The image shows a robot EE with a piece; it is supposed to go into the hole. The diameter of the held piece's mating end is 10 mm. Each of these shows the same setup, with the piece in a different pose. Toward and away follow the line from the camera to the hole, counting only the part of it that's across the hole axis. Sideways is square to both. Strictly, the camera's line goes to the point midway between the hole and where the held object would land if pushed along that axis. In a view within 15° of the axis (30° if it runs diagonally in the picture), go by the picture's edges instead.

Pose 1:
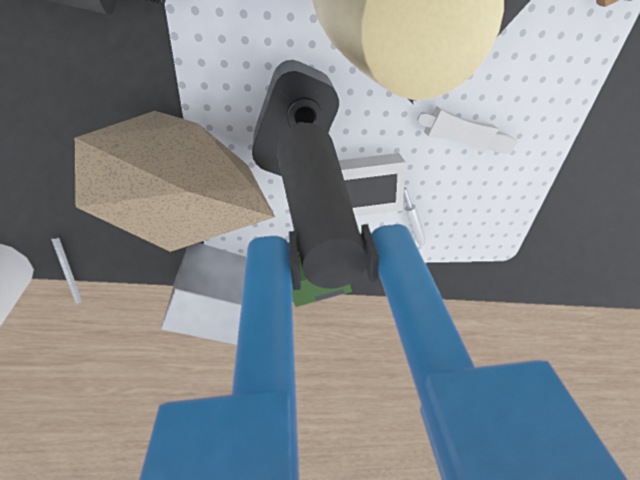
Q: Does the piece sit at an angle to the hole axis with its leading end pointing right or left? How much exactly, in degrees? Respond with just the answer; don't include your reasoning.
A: Left, 2°
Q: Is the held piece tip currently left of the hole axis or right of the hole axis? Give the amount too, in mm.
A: Left, 3.4 mm
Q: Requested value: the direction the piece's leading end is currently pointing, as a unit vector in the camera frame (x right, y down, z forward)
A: [-0.14, -0.61, 0.78]

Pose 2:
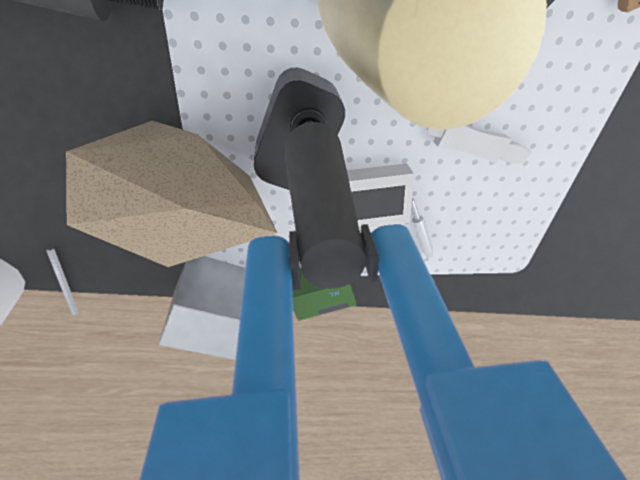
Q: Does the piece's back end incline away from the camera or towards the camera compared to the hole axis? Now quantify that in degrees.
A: 0°
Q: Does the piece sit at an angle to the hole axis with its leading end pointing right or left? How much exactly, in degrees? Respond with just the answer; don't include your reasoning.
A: 0°
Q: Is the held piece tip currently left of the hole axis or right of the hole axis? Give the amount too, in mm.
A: 0.0 mm
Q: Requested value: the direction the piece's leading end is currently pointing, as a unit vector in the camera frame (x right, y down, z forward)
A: [-0.10, -0.62, 0.78]

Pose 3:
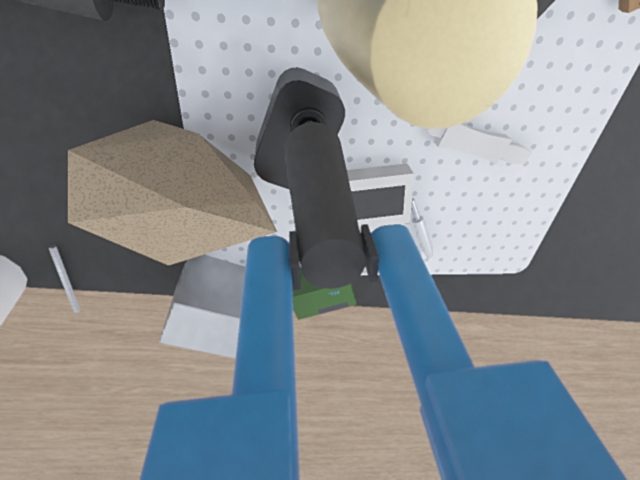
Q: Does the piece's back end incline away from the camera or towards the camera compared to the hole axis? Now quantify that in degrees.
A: 0°
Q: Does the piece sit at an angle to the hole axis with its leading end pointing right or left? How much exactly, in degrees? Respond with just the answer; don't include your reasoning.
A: 0°
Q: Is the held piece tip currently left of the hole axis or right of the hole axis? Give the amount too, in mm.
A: 0.0 mm
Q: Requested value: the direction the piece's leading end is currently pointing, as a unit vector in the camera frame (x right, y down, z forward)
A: [-0.10, -0.62, 0.78]

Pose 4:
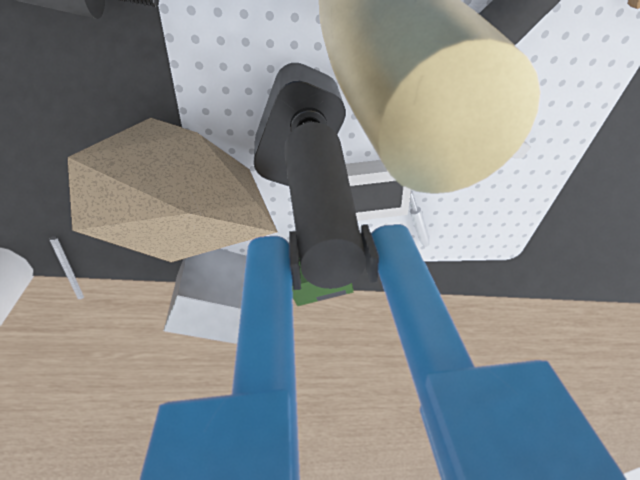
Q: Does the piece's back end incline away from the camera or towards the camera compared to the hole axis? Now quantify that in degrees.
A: Towards, 5°
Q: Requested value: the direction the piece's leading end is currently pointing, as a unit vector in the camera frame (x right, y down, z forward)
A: [-0.10, -0.62, 0.78]

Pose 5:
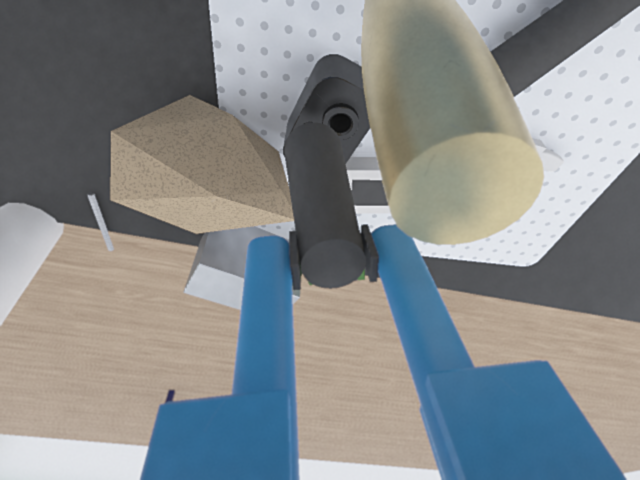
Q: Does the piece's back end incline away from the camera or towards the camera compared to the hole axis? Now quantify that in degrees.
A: Towards, 11°
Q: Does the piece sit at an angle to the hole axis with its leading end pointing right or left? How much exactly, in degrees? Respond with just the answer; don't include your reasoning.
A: Left, 7°
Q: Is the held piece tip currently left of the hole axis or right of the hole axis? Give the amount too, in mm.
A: Left, 15.2 mm
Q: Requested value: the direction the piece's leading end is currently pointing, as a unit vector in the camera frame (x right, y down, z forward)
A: [-0.10, -0.62, 0.78]

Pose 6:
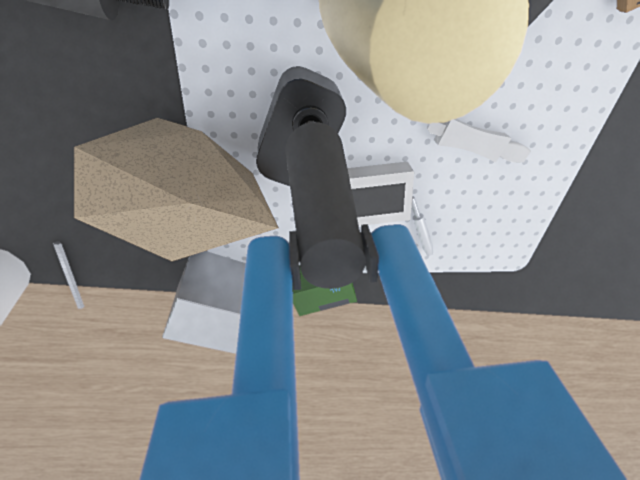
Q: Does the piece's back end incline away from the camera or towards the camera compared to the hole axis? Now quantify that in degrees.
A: 0°
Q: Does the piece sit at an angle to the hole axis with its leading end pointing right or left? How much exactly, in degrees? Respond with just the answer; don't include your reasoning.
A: 0°
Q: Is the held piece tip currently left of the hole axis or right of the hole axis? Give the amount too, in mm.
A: Left, 0.1 mm
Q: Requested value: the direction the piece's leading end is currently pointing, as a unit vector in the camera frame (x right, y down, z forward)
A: [-0.09, -0.62, 0.78]

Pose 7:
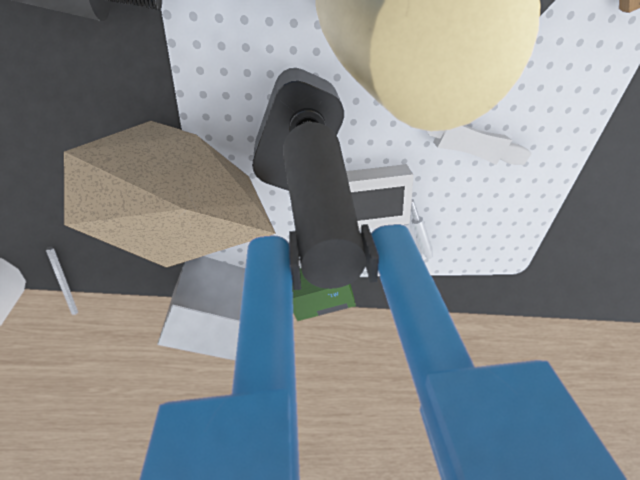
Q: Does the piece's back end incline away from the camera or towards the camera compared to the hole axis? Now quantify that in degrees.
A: 0°
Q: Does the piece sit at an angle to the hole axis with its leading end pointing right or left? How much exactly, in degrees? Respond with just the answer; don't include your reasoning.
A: 0°
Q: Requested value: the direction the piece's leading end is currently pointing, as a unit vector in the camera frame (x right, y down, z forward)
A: [-0.10, -0.61, 0.78]

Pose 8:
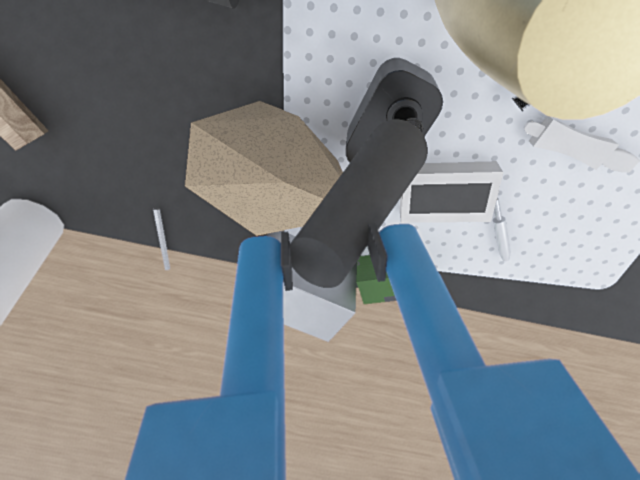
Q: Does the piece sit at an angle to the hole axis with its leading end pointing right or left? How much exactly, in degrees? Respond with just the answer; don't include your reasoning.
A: Right, 20°
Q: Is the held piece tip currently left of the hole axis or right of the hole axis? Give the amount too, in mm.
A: Right, 2.7 mm
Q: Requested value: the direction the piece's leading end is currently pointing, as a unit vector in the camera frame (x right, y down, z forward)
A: [0.44, -0.60, 0.67]
